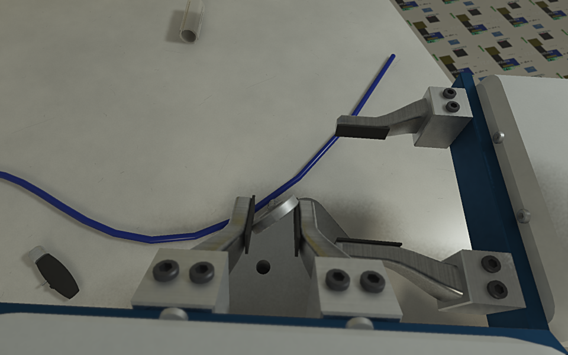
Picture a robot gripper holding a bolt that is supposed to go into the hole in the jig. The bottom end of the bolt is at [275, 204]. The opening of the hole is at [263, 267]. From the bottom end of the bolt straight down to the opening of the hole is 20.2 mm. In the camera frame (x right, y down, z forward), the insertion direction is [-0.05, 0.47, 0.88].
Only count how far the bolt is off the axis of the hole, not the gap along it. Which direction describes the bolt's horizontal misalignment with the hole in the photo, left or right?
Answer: Right

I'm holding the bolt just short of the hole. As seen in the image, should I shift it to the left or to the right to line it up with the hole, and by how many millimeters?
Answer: To the left, 5 mm

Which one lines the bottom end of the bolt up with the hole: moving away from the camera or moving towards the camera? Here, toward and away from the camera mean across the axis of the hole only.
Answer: towards

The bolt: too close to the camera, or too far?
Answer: Too far

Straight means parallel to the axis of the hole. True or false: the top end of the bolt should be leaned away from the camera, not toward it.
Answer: True

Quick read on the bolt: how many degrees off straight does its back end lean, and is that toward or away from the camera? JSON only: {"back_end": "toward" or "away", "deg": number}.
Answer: {"back_end": "toward", "deg": 29.0}

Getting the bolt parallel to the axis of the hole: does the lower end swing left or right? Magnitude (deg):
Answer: 1.4 degrees left

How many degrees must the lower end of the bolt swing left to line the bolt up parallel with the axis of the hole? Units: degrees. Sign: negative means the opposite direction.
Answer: 1.4
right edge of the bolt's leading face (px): [281, 204]
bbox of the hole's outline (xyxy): [256, 259, 270, 274]
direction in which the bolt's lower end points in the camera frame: [-0.02, -0.02, 1.00]
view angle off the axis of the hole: 11.7 degrees
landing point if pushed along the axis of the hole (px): [274, 219]
